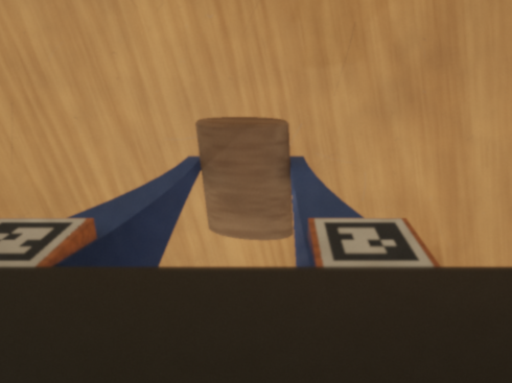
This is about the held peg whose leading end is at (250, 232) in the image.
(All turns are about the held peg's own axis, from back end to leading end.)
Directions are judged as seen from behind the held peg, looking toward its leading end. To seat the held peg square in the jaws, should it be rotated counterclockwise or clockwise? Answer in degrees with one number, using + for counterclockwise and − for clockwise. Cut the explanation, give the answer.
14

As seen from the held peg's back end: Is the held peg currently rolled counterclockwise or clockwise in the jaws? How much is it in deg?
14° clockwise

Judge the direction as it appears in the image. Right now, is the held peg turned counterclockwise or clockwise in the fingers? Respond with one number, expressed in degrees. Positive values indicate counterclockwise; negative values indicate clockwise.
-14

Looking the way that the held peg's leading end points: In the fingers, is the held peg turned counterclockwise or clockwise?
clockwise
